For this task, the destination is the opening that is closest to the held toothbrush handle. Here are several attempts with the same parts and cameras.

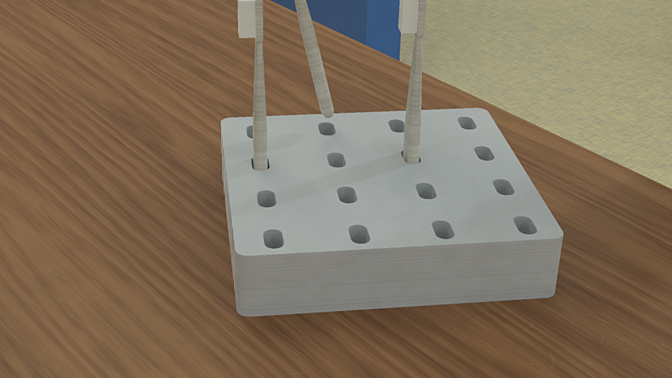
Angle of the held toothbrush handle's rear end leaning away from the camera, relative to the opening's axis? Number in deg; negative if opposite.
4
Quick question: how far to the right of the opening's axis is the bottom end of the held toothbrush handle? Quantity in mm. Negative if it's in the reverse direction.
0.8
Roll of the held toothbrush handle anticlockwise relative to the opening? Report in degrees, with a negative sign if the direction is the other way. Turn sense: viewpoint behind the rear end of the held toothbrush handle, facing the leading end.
0
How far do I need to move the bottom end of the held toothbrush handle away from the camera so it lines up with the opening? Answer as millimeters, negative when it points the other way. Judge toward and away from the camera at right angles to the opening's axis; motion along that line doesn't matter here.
2.4
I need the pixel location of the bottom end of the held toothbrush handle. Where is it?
(328, 115)

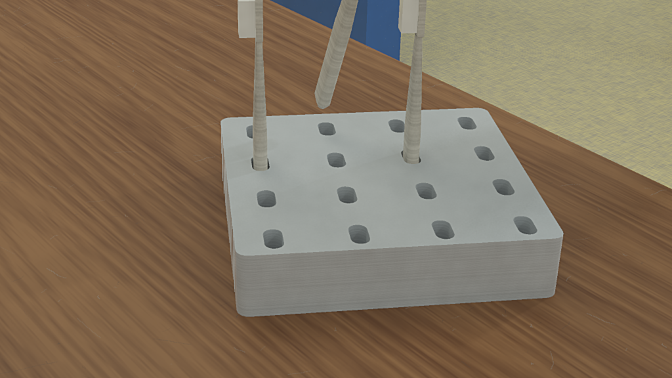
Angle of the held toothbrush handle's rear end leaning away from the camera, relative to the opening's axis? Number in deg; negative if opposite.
-8
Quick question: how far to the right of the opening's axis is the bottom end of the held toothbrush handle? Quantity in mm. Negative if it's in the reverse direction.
-4.1
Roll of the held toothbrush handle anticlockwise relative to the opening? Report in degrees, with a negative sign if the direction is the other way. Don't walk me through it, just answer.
6
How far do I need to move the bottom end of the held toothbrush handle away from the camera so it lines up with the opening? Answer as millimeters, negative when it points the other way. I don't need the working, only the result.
1.8
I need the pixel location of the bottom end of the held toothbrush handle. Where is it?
(320, 104)

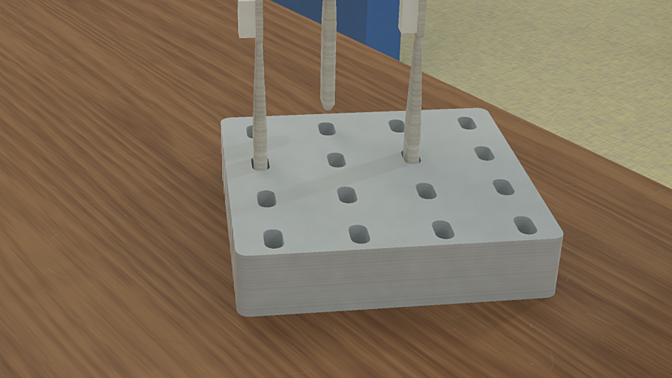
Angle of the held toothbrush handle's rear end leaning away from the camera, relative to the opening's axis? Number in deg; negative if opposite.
0
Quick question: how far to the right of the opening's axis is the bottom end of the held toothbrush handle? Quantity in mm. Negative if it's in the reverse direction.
0.0
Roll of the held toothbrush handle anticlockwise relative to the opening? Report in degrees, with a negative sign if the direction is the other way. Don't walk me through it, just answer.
0
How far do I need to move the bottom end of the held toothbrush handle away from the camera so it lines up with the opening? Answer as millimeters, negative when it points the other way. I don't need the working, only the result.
0.0
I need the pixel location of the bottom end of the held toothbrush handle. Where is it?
(327, 106)

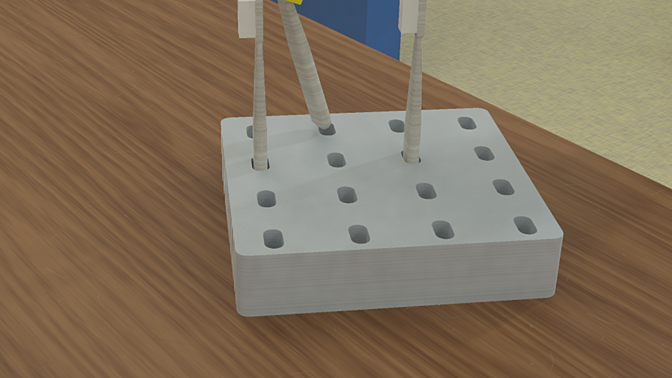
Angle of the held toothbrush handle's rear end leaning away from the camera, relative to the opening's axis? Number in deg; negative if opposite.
-2
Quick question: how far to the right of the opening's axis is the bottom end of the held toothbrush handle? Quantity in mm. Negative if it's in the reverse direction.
-2.3
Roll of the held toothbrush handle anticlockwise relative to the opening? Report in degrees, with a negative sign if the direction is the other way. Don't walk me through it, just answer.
28
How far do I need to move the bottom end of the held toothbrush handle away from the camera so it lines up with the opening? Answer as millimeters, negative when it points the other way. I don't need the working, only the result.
2.7
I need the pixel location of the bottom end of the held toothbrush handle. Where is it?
(323, 126)

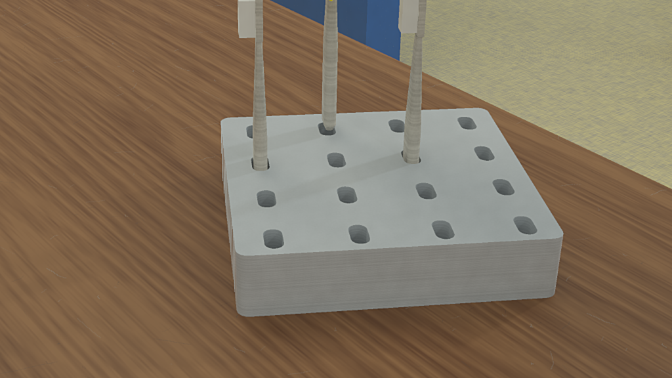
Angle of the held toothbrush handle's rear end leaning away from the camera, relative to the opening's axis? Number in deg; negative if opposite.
0
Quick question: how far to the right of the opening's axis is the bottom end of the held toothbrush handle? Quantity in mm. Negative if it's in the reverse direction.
1.2
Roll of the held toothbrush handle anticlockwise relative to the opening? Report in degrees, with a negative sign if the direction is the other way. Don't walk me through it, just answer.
0
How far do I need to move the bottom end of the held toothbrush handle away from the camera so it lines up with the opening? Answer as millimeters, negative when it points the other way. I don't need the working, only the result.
0.1
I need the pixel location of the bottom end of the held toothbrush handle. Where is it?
(328, 126)

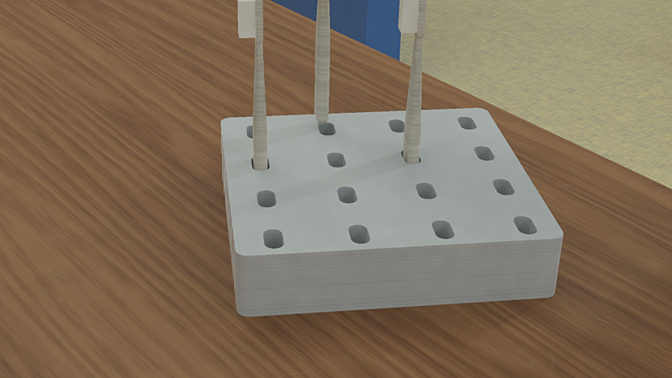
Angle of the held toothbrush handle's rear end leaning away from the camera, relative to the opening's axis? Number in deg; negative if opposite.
0
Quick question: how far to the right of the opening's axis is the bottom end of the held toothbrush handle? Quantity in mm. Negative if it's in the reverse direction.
-3.5
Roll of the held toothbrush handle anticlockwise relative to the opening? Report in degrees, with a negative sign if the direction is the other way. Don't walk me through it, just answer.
0
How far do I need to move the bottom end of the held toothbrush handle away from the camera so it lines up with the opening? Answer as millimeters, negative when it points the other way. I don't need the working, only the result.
-5.4
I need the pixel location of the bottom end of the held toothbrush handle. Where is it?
(321, 121)

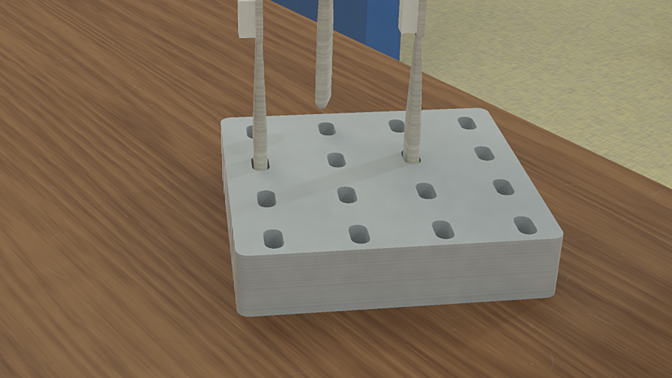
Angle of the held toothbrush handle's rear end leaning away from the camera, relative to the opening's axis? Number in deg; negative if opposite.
-2
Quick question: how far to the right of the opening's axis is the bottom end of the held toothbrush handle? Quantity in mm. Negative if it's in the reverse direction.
-2.7
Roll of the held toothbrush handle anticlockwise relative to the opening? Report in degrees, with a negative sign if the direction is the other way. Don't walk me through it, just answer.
-20
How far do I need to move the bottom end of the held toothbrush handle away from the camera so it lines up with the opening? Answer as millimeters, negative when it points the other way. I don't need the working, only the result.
-2.6
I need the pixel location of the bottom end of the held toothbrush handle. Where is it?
(322, 105)

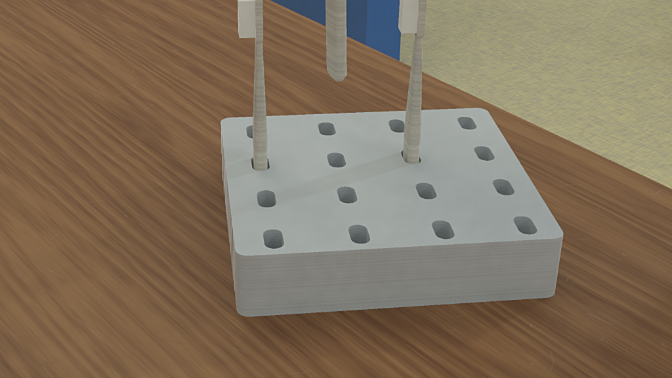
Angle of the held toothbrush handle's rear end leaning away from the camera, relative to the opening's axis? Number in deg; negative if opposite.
-3
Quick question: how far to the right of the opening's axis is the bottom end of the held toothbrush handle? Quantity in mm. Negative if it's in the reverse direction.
5.5
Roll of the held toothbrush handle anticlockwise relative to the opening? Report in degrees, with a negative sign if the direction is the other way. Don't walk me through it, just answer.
21
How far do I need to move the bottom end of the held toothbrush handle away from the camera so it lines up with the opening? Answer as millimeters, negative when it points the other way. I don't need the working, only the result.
-0.9
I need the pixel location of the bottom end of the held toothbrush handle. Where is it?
(336, 78)
